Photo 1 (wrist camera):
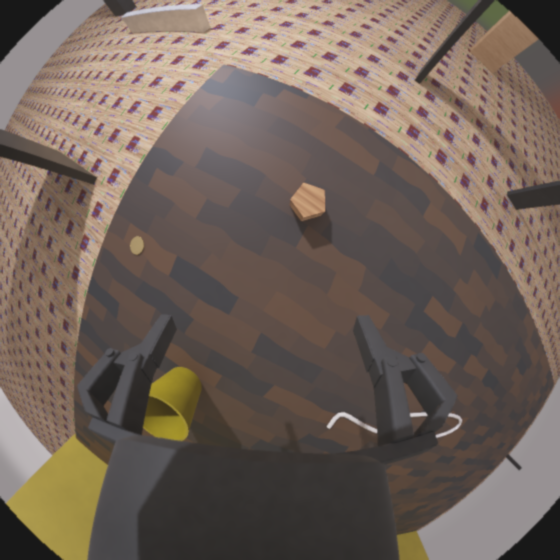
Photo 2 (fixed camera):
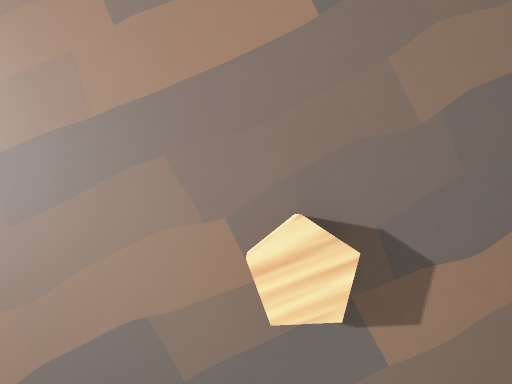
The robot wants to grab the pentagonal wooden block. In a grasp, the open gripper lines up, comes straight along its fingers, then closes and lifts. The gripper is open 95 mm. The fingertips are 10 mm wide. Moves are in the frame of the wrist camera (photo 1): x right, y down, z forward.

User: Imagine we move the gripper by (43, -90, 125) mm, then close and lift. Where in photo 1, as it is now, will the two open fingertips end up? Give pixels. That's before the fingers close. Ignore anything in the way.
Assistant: (267, 217) and (352, 219)

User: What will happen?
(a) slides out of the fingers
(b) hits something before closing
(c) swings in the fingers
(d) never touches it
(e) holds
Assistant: a

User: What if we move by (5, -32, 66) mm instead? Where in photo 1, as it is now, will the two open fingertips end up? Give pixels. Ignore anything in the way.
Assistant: (216, 268) and (333, 268)

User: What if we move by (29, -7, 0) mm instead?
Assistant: (224, 312) and (402, 308)

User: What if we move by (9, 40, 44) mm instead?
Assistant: (216, 363) and (343, 363)

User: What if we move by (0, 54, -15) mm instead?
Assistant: (175, 422) and (353, 427)

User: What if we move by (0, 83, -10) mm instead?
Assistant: (187, 452) and (344, 457)

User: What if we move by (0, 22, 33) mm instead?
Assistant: (198, 345) and (336, 346)

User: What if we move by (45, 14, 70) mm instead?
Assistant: (265, 324) and (375, 321)

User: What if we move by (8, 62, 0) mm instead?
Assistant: (199, 420) and (357, 421)
